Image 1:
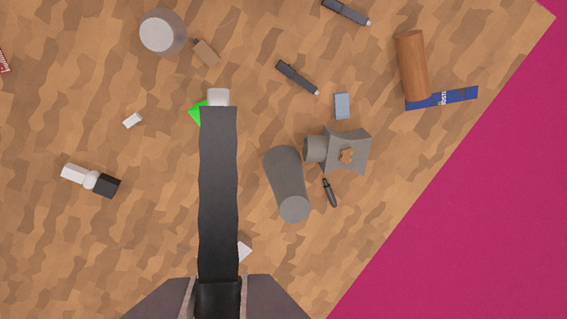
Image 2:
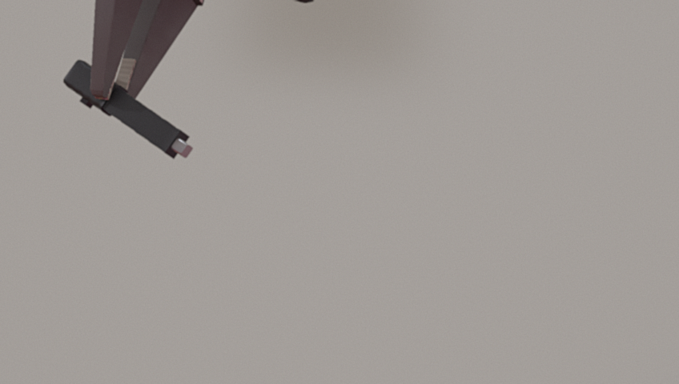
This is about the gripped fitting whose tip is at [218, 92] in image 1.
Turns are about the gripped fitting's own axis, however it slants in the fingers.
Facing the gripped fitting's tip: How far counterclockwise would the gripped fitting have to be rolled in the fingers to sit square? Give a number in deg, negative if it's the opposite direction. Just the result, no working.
-5
